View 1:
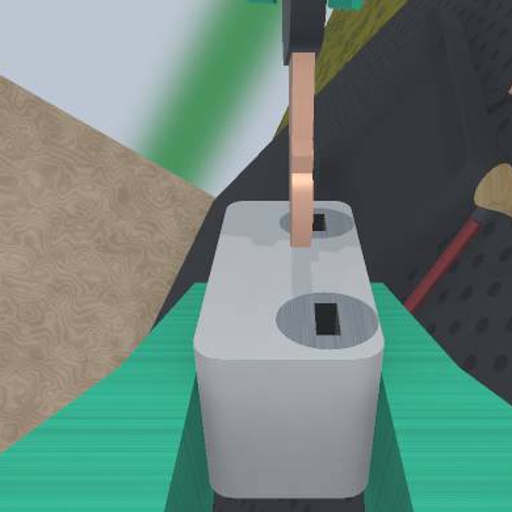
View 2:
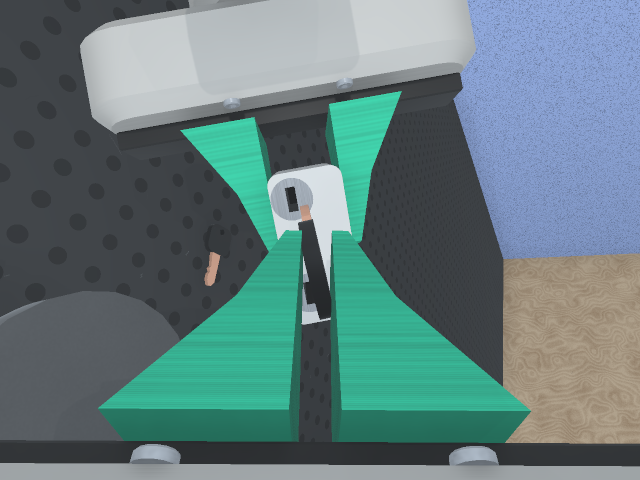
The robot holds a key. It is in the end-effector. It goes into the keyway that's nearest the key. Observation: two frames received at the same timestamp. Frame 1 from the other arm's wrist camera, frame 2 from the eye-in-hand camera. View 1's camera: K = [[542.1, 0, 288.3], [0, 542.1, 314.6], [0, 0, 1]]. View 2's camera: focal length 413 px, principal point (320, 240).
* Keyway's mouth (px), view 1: (326, 318)
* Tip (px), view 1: (300, 246)
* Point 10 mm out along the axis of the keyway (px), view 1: (330, 246)
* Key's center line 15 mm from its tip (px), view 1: (301, 113)
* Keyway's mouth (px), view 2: (291, 199)
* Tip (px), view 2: (305, 209)
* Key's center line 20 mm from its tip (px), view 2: (312, 245)
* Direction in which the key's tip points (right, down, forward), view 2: [-0.11, -0.49, 0.87]
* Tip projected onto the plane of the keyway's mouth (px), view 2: (304, 206)
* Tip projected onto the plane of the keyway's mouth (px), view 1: (299, 307)
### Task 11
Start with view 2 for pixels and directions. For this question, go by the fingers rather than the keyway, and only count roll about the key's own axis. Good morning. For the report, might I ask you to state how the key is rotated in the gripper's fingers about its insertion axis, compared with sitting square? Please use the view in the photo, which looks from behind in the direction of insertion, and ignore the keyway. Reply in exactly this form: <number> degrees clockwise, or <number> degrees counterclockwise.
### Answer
12.2 degrees counterclockwise
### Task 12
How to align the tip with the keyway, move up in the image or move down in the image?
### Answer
Up
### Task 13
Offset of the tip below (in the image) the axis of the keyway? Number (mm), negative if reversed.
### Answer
2.0
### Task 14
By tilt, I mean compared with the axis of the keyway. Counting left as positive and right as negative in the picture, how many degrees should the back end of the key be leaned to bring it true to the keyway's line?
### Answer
3.1°
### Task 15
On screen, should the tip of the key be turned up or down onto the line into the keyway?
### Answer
down
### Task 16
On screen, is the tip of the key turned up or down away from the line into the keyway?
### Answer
up
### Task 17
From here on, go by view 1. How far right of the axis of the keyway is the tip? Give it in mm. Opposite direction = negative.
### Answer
-3.5
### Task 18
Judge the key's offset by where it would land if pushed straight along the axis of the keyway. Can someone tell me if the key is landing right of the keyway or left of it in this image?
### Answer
It's landing left of it.
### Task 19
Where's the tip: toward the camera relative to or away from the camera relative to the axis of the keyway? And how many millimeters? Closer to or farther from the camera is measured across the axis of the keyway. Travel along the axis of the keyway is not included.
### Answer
2.5 mm away
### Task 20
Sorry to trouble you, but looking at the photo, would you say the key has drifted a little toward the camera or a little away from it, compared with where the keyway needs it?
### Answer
away
